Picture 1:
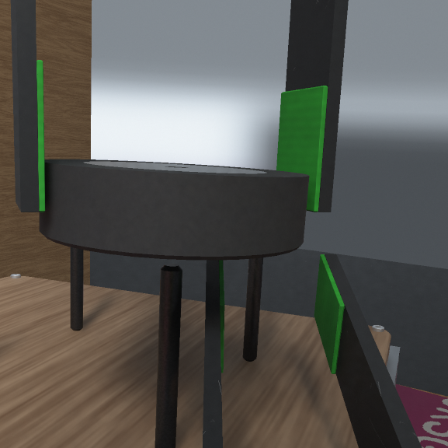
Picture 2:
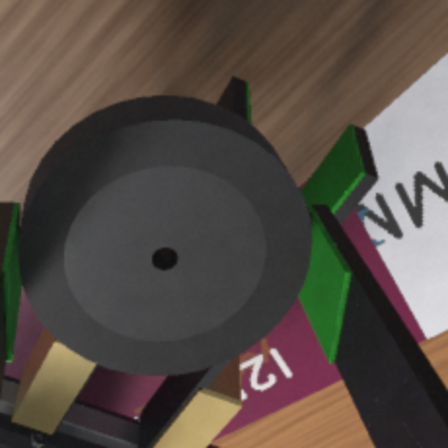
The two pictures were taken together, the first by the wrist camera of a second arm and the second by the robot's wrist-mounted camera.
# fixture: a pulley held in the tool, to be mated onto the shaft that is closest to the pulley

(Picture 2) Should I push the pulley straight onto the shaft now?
Yes. It's lined up and straight, so push it straight on.
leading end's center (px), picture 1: (173, 235)
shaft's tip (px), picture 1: (171, 264)
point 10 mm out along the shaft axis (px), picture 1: (173, 218)
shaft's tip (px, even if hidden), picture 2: (154, 209)
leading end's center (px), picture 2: (157, 223)
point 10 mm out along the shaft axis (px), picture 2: (158, 231)
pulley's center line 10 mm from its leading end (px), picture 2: (162, 247)
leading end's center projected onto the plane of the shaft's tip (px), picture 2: (154, 209)
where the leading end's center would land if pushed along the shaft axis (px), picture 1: (171, 264)
